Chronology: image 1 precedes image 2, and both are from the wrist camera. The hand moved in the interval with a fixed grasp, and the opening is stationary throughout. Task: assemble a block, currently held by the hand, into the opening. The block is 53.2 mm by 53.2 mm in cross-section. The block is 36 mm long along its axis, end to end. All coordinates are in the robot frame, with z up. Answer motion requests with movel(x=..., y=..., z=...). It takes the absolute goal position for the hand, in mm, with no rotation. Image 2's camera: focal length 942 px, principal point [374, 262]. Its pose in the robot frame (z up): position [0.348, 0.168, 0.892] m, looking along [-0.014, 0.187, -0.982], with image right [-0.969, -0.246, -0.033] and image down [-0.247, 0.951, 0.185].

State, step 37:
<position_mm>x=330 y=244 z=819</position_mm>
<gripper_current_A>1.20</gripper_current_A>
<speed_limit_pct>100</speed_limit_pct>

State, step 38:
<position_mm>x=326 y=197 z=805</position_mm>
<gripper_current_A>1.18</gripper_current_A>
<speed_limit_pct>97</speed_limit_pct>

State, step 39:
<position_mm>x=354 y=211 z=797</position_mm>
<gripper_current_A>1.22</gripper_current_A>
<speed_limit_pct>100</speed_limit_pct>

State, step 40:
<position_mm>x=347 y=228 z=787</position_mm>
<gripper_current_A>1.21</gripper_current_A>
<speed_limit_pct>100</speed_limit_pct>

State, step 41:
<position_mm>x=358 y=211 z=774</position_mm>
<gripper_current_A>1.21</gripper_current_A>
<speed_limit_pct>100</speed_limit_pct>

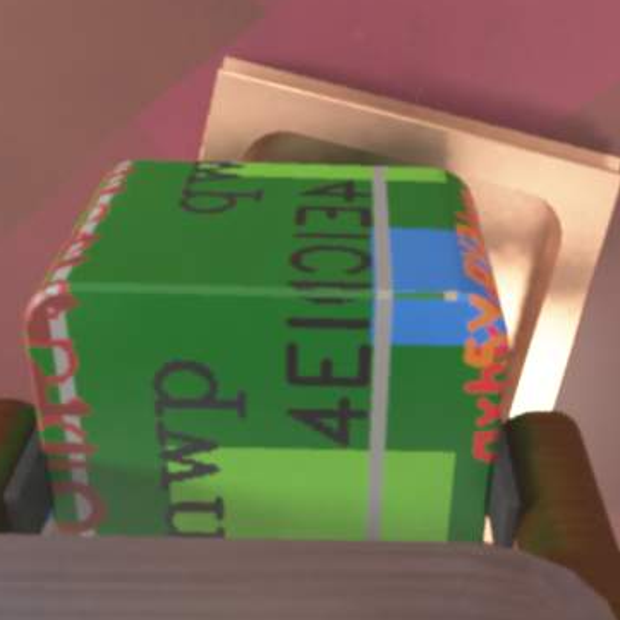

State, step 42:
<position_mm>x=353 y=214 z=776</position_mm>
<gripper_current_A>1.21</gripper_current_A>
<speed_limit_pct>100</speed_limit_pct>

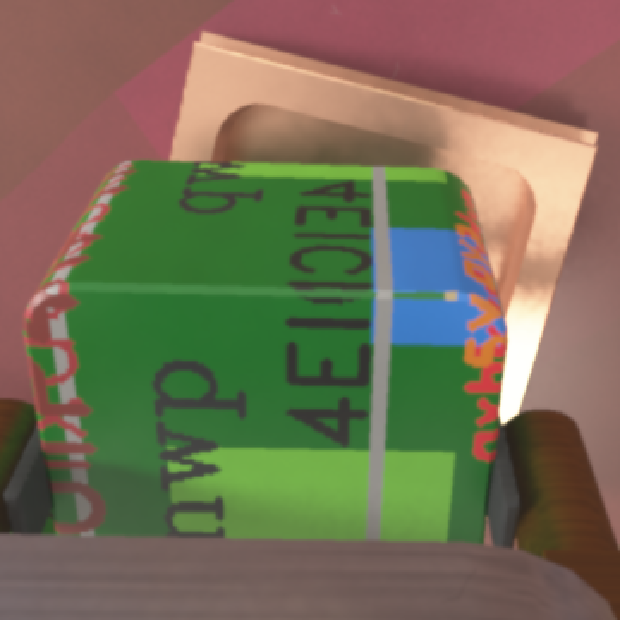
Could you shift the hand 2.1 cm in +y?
movel(x=353, y=235, z=776)
